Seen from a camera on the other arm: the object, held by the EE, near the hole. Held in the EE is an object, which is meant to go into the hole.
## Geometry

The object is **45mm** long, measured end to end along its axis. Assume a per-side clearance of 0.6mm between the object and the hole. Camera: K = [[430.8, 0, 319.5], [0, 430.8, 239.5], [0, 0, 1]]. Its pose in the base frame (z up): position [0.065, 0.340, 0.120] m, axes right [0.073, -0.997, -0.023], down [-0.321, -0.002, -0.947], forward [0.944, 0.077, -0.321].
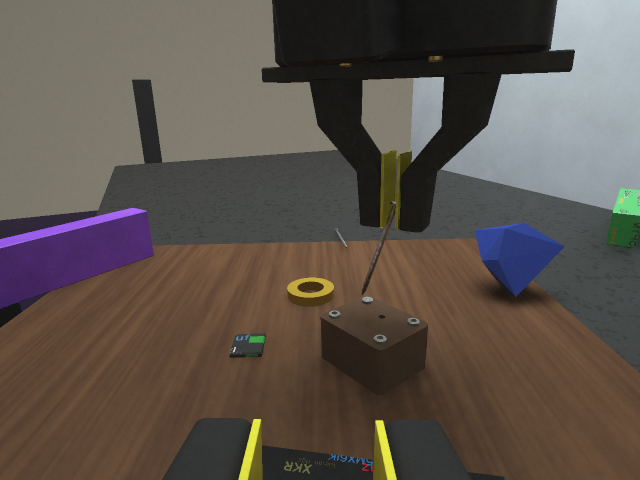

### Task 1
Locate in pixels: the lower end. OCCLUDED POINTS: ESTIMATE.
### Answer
(361, 295)
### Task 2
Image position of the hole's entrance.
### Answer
(381, 316)
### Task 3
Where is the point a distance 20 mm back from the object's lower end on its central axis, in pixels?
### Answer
(376, 256)
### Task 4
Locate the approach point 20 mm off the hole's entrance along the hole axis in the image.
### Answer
(382, 277)
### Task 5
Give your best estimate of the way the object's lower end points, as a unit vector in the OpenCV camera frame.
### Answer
[-0.30, 0.91, 0.28]
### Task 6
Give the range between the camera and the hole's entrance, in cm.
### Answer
20.5 cm
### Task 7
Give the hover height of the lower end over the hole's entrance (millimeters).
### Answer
10.5
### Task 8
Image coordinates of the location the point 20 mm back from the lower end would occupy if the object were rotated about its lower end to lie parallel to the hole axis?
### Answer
(362, 254)
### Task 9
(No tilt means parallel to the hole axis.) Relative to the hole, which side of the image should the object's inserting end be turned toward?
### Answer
Right
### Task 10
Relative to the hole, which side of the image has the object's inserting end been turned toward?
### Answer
Left
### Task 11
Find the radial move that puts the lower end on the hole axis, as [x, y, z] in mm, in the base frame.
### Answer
[-0.5, -9.3, 0.0]
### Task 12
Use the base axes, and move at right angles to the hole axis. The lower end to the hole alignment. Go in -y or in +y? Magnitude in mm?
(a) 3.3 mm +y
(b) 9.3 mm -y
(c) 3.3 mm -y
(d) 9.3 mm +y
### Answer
b
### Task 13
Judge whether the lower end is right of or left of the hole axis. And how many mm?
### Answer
9.3 mm left
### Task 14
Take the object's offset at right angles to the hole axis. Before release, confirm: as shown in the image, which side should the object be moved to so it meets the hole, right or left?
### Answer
Right
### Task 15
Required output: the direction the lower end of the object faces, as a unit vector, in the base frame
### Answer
[-0.05, 0.32, -0.95]
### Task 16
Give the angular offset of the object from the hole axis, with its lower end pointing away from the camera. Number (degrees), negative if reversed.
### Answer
-4
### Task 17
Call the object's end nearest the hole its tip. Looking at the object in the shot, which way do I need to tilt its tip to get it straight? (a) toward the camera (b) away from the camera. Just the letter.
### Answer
b
